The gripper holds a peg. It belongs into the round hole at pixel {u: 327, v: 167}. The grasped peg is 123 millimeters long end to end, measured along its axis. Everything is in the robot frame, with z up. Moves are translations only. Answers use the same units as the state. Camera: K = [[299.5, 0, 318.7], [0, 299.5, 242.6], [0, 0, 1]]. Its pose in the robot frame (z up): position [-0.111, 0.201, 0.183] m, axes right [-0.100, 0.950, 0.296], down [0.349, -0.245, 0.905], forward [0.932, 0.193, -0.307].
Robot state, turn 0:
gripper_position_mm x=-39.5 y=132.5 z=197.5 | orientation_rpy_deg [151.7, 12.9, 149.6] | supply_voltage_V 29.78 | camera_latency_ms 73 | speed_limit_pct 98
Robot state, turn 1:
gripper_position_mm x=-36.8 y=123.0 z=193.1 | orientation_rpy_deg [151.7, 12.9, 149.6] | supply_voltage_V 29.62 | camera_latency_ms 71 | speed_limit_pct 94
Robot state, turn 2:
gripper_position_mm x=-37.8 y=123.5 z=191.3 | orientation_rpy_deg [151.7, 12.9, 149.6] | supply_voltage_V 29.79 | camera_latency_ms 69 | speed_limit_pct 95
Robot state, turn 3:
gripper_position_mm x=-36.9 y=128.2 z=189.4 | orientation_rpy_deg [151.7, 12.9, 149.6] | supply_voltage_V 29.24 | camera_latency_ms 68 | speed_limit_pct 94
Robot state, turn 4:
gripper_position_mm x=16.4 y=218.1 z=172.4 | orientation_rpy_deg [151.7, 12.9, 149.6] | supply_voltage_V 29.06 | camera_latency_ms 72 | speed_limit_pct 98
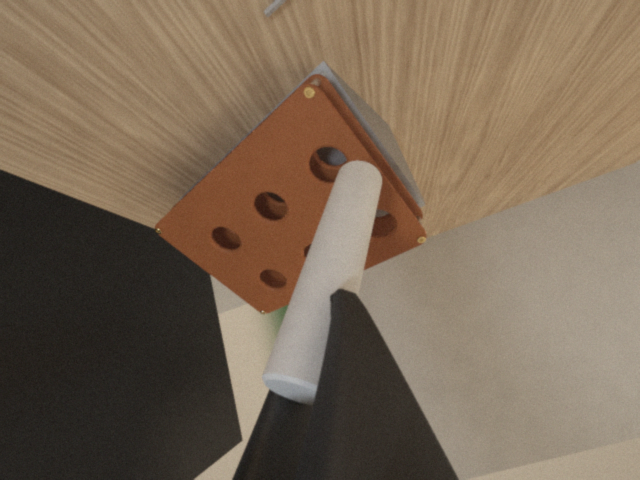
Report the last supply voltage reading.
29.06 V
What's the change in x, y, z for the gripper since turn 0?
x=55.9 y=85.6 z=-25.1
